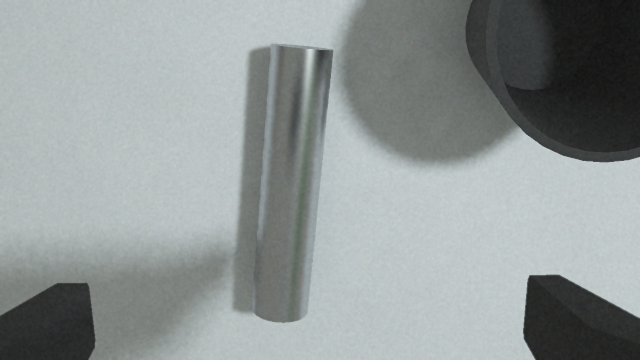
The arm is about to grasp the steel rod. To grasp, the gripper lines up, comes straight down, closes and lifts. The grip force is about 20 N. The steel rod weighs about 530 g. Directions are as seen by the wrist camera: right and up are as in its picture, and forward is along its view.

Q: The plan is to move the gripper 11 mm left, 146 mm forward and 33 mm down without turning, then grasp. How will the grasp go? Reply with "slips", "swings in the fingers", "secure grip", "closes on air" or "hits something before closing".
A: swings in the fingers

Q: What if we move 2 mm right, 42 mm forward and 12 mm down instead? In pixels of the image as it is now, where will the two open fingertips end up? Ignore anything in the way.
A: (151, 324) and (486, 317)

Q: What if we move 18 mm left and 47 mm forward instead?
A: (91, 279) and (417, 273)
